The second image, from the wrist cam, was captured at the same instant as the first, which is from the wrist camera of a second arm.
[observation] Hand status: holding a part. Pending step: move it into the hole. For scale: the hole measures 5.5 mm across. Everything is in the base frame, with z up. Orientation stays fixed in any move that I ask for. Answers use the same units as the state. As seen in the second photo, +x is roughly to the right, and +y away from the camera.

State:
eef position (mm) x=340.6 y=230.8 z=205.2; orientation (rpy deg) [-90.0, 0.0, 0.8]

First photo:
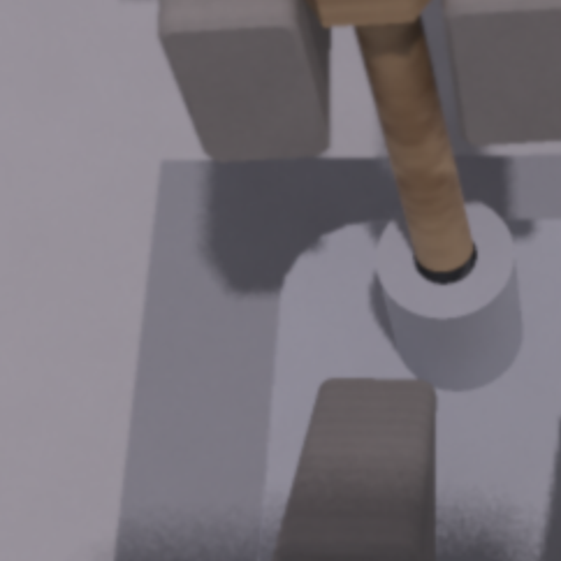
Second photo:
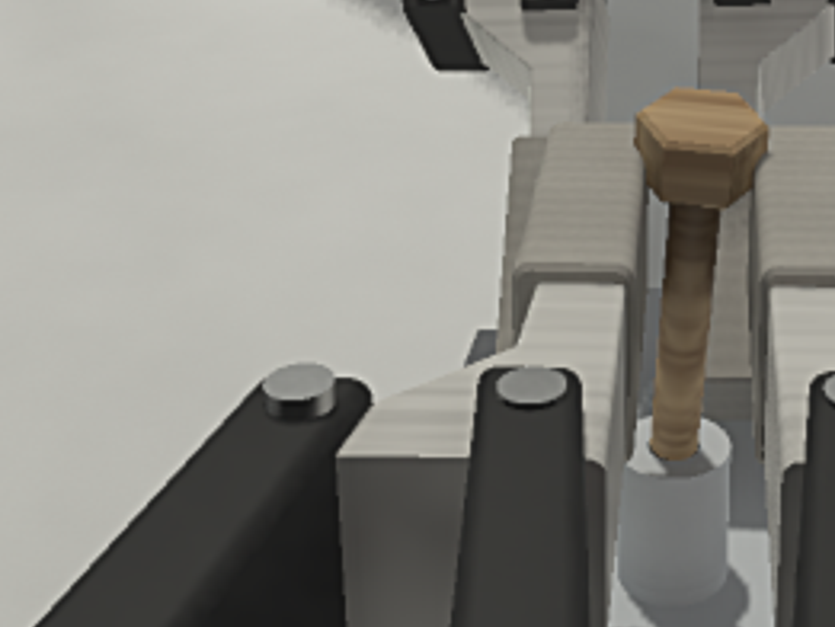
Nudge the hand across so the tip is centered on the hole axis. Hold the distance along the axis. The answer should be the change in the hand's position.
x=0.0 y=0.5 z=0.0
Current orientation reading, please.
[-90.0, 0.0, 0.8]
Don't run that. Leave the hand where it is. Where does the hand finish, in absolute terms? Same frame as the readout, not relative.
x=340.6 y=230.8 z=205.2
